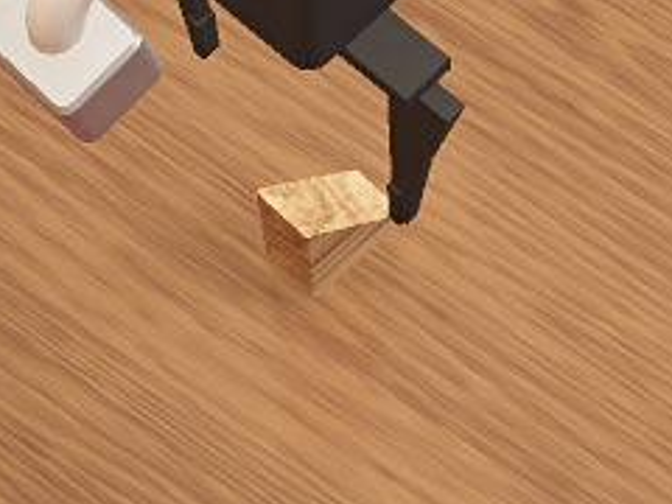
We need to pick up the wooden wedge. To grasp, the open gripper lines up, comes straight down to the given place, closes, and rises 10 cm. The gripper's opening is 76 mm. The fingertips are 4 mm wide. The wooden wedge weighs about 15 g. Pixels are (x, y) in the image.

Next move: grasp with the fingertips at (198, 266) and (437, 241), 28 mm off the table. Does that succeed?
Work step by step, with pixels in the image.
Way in: clear.
The fingers overlap it by 19 mm from their tips.
They meet a corner or a slope.
That's too steep for friction to hold.
Answer: No
